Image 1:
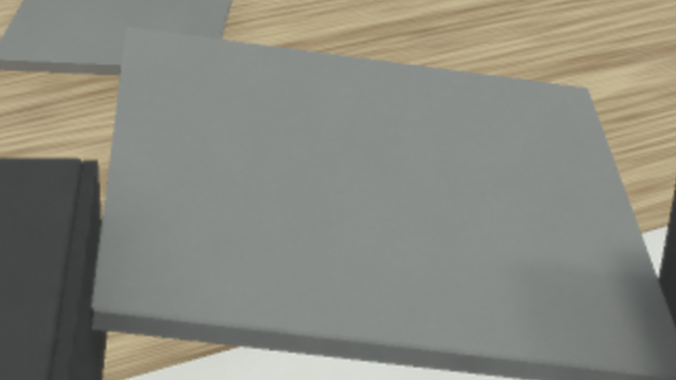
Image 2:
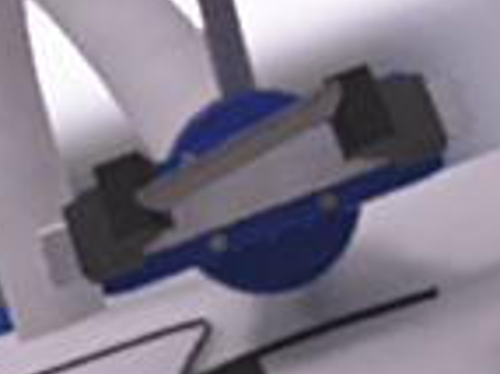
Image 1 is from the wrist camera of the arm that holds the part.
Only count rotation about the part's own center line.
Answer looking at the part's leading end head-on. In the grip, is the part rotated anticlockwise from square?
Yes
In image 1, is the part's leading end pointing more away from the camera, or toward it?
Away
